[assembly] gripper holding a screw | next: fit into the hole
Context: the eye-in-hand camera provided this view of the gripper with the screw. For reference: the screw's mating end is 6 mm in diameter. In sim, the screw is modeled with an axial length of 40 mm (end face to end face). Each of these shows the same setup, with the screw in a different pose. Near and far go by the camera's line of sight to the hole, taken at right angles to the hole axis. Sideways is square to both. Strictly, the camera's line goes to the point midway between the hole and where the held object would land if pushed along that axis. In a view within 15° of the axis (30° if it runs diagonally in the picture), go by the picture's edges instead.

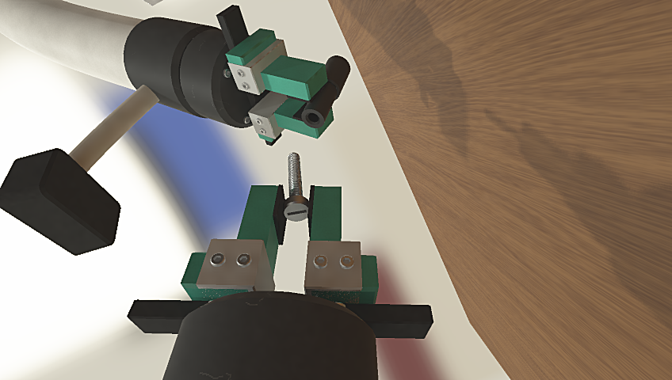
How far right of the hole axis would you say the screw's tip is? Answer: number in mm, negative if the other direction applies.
0.0
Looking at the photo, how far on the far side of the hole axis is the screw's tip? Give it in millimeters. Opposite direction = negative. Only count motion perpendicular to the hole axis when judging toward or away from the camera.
0.0
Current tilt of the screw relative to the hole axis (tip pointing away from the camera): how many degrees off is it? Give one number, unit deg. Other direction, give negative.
+21.5
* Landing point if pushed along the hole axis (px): [312, 118]
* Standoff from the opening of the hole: 29.7 mm

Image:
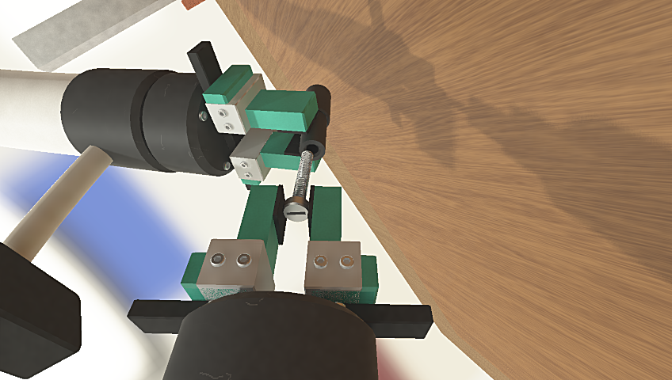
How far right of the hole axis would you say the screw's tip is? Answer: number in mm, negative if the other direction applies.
-2.1
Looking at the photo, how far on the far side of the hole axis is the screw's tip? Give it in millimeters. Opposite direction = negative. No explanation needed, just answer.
+0.4
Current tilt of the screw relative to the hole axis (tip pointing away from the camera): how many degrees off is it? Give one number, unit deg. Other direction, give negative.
+3.6
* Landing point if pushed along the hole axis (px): [308, 150]
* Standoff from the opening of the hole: 3.3 mm

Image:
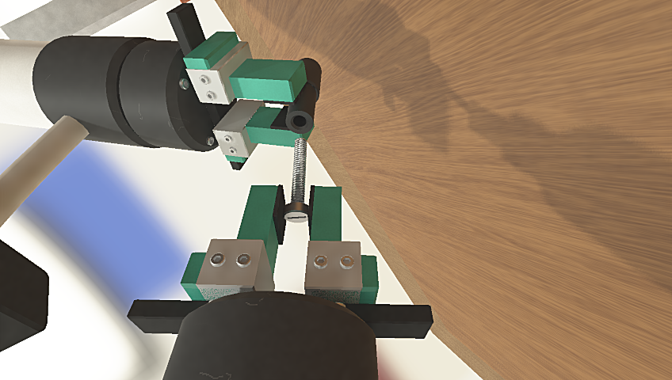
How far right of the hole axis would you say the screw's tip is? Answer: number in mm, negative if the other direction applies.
+2.0
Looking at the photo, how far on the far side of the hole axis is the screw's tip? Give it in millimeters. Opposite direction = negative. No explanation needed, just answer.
+5.4
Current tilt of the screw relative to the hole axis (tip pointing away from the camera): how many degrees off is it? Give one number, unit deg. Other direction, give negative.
-12.5
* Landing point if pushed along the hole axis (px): [302, 132]
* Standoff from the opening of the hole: 7.1 mm

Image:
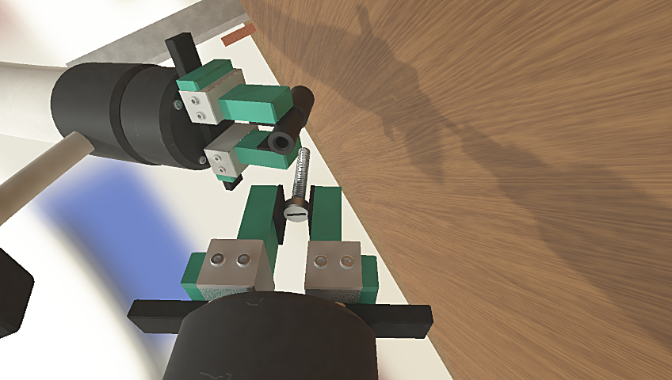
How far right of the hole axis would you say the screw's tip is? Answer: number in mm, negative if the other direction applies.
+11.8
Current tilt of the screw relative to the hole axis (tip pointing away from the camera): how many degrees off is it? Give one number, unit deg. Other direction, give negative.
-3.7
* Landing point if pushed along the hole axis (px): [304, 151]
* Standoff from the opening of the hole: 0.5 mm

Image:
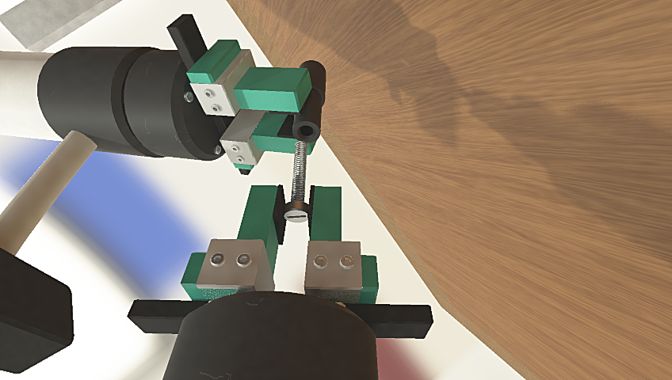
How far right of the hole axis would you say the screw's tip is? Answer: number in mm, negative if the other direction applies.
-1.8
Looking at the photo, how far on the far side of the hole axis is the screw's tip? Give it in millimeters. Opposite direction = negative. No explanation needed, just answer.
+5.6
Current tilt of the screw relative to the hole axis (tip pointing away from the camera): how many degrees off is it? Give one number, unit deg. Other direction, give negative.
-5.1
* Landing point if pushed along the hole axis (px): [301, 140]
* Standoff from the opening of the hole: 2.5 mm

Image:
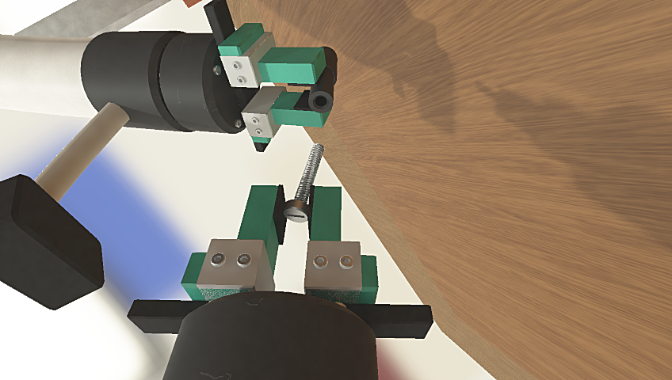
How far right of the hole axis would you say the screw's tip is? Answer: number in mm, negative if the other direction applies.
+0.8
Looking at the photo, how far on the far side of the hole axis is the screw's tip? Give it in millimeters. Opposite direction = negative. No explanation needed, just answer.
+6.1
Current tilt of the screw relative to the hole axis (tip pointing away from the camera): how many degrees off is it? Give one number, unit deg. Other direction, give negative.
-7.9
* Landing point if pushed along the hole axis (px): [321, 112]
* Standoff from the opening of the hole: 29.9 mm
